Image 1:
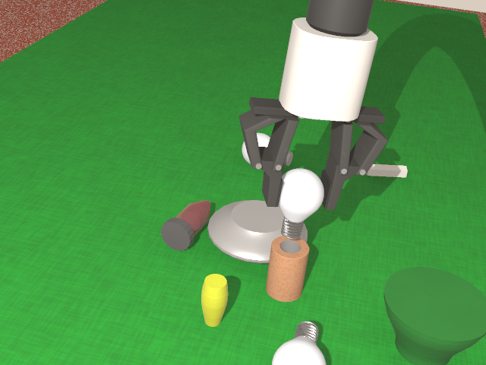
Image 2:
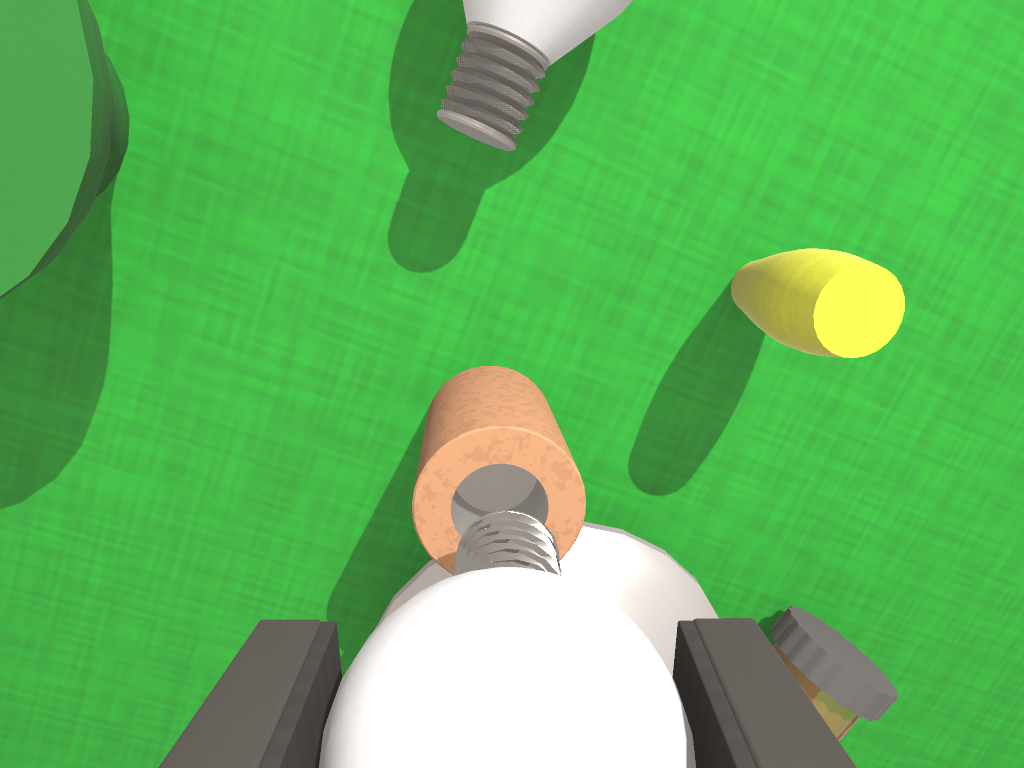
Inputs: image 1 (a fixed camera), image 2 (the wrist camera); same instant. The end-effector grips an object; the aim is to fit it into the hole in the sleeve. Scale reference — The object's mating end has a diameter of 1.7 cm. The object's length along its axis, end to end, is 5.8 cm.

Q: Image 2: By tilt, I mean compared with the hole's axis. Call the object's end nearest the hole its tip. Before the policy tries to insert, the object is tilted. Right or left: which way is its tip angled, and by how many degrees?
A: Right, 4 degrees
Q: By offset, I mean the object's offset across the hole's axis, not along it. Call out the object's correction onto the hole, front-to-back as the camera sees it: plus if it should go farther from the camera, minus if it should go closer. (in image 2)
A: -2.5 mm
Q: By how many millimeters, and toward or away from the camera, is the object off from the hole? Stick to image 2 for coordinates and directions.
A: 2.5 mm away from the camera.
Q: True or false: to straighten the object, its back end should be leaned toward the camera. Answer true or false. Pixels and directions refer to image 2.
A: true
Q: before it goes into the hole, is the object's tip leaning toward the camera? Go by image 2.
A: yes
